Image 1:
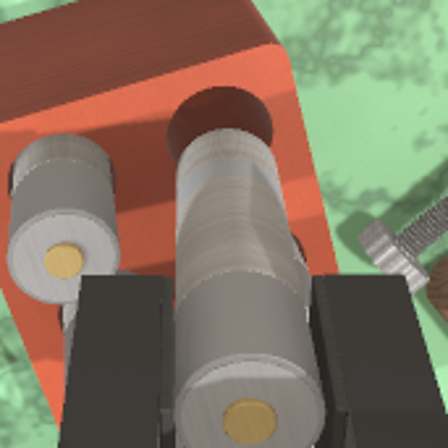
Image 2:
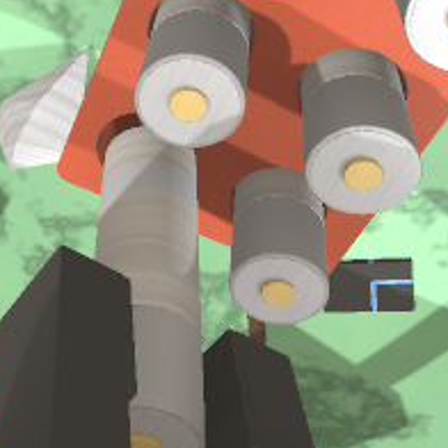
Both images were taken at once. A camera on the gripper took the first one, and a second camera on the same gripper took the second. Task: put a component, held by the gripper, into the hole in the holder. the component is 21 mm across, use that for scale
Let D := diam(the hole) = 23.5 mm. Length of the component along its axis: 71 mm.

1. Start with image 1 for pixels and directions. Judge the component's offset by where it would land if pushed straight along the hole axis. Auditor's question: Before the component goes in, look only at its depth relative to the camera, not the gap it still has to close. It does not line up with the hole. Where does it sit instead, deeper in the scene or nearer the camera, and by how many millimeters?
Deeper in the scene, 4.5 mm

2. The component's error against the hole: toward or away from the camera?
Away

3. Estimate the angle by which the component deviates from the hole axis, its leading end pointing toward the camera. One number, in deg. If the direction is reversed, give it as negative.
-3

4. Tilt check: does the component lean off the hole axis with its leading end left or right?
Right

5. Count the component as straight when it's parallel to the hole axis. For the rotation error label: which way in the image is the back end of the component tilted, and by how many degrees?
Left, 7°

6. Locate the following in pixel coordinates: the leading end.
(227, 173)

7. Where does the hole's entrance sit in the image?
(220, 135)

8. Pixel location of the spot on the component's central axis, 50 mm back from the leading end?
(240, 324)

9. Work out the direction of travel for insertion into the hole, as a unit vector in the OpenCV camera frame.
[-0.13, -0.35, 0.93]

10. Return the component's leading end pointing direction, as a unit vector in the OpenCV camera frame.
[0.01, -0.35, 0.94]

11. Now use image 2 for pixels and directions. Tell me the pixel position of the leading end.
(150, 160)

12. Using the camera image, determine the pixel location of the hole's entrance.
(143, 152)

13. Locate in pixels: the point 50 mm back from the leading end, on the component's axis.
(143, 339)

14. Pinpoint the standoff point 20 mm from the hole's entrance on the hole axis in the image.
(130, 204)

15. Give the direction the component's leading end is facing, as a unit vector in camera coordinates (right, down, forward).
[0.09, -0.59, 0.80]

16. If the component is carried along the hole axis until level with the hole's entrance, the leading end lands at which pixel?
(154, 140)

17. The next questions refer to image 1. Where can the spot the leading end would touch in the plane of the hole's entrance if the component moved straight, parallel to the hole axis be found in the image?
(220, 155)

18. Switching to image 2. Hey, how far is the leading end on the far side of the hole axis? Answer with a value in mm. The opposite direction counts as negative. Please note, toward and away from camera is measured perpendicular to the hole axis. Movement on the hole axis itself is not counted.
-4.4

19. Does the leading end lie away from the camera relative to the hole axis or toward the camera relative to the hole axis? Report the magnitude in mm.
Toward, 4.4 mm
